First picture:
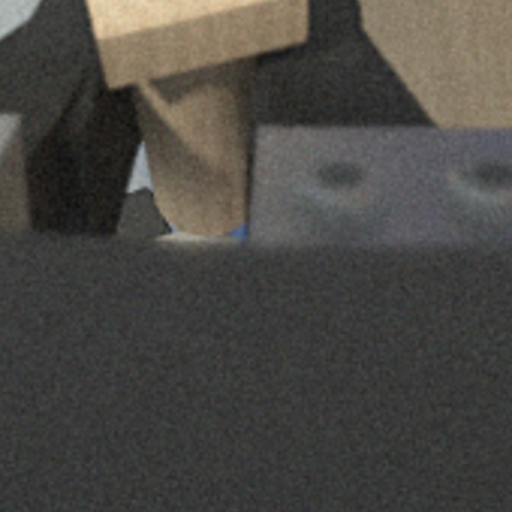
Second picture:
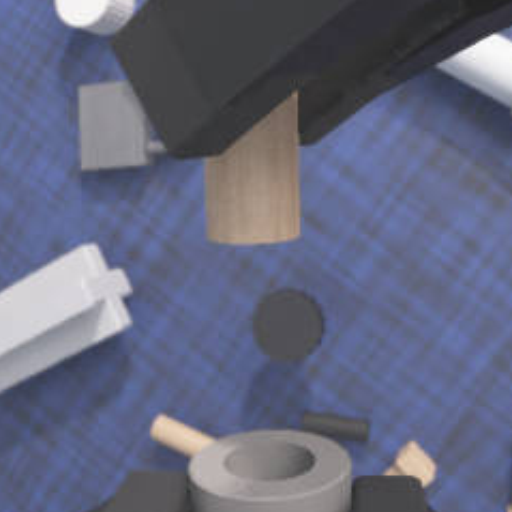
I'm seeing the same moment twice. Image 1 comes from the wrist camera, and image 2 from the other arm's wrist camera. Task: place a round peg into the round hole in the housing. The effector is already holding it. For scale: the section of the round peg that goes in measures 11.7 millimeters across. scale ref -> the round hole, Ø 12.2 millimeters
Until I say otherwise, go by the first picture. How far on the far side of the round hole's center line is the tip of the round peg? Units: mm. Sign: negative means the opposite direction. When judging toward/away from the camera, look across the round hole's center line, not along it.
2.5
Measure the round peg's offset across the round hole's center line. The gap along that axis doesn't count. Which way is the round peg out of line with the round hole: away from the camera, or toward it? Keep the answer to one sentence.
It is out of line away from the camera.
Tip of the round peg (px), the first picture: [207, 187]
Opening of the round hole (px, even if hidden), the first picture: [195, 301]
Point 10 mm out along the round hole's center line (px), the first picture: [190, 274]
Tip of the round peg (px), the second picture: [253, 235]
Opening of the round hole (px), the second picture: [269, 460]
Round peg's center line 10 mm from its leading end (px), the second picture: [251, 156]
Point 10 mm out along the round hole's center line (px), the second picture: [266, 388]
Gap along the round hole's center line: 28.9 mm
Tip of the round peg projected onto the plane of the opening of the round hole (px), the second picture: [262, 448]
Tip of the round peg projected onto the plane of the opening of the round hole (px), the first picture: [218, 280]
